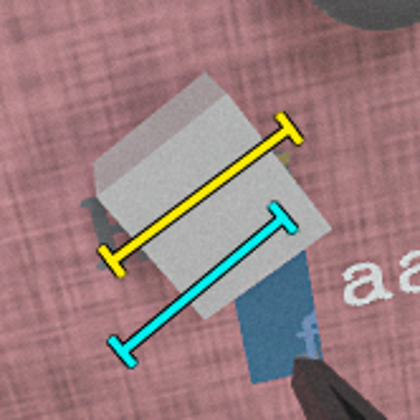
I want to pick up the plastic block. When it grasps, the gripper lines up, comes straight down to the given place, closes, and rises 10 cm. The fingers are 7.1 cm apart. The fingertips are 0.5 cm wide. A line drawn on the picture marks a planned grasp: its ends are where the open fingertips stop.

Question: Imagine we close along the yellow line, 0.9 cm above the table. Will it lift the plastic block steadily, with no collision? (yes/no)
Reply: yes
